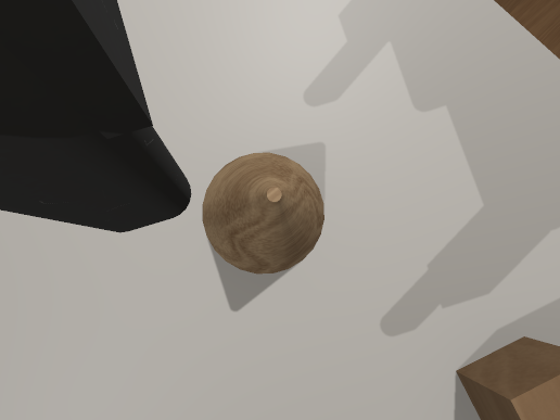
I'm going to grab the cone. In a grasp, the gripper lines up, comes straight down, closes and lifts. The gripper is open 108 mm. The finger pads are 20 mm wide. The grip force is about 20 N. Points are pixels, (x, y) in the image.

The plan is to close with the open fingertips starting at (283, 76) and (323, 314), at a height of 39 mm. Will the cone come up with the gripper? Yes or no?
No
